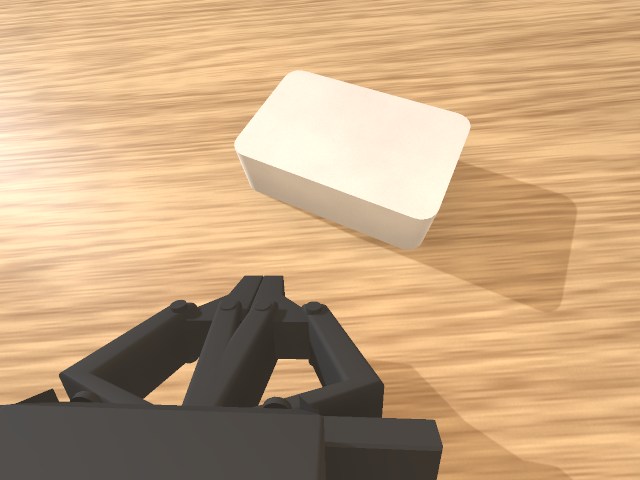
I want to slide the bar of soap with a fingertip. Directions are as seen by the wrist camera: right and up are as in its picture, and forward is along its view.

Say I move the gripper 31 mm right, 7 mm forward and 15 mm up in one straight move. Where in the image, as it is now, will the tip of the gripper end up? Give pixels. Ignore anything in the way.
(347, 249)

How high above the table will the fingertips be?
19 mm

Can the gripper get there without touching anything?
Yes.
